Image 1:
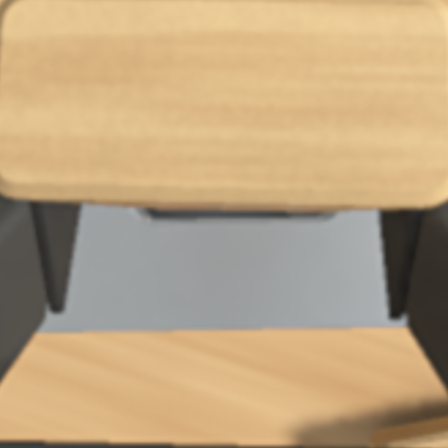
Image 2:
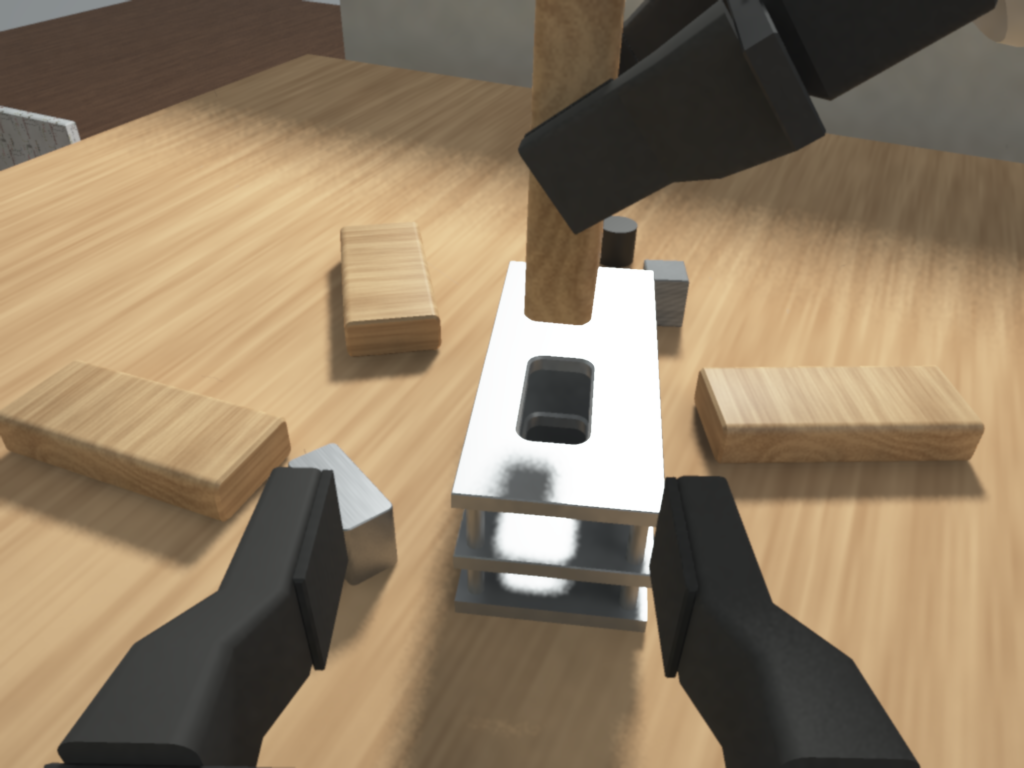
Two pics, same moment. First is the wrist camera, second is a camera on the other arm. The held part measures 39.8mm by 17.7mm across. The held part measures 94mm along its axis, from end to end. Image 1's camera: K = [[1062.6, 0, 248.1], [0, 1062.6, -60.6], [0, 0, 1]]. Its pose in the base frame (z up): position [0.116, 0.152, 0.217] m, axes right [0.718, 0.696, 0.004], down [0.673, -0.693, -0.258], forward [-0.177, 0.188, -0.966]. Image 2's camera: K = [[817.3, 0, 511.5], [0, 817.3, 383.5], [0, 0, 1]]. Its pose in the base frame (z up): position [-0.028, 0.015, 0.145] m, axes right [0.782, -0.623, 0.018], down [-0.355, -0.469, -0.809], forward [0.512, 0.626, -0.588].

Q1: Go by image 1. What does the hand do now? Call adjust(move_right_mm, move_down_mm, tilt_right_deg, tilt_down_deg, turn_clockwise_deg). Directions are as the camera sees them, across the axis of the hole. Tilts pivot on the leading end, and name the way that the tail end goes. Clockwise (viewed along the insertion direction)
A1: adjust(-0.1, 0.1, 0, 0, -2)
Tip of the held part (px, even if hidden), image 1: (233, 155)
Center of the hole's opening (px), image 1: (235, 167)
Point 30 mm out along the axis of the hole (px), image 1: (233, 158)
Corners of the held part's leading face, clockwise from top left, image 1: (124, 107), (344, 112), (345, 204), (120, 200)
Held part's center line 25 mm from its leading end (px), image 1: (232, 145)
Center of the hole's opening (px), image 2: (557, 396)
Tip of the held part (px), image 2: (563, 288)
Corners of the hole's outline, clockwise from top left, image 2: (531, 355), (592, 360), (587, 444), (516, 438)
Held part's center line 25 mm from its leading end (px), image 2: (569, 203)
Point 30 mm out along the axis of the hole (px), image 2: (562, 310)
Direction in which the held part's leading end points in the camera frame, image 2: [-0.02, 0.81, 0.59]
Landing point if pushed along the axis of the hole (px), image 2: (556, 396)
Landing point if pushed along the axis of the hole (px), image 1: (235, 167)
